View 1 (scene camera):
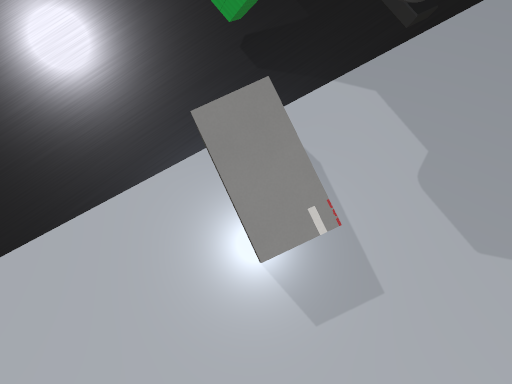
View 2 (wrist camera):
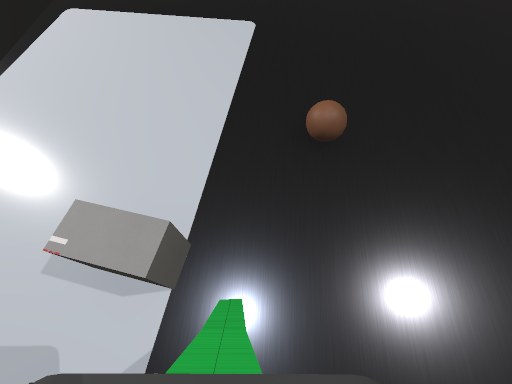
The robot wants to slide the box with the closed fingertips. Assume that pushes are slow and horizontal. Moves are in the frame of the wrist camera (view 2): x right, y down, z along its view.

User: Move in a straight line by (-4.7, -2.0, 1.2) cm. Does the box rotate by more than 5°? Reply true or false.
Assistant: false

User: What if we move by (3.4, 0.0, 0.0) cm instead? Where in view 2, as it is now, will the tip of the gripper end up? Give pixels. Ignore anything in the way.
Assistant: (288, 304)

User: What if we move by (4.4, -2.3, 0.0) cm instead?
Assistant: (305, 264)
